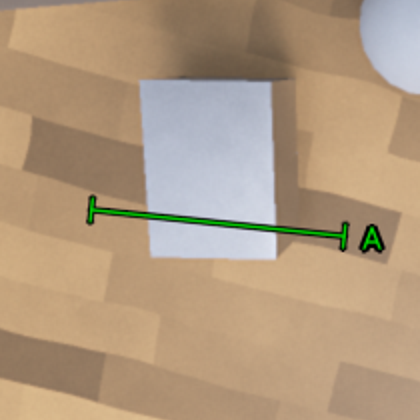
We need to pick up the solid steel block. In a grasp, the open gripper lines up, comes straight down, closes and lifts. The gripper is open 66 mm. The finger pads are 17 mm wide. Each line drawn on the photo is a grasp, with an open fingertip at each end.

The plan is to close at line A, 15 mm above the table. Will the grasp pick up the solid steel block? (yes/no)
yes
